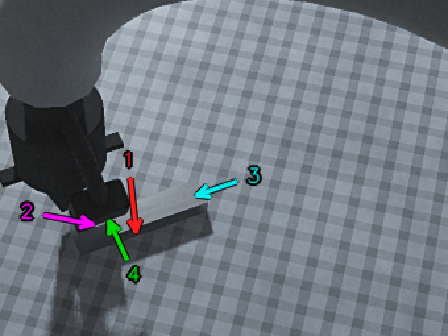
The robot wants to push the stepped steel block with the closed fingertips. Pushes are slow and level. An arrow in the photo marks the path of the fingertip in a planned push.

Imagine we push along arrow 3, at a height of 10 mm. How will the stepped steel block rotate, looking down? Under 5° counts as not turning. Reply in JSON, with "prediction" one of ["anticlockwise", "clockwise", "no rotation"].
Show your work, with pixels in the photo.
The push goes from (235, 181) to (197, 195).
In the photo, it goes mostly left.
The center of mass is at (125, 218).
The push's line passes through the center of mass.
Pushing left, through the center of mass, slides it with almost no turn.
Answer: {"prediction": "no rotation"}
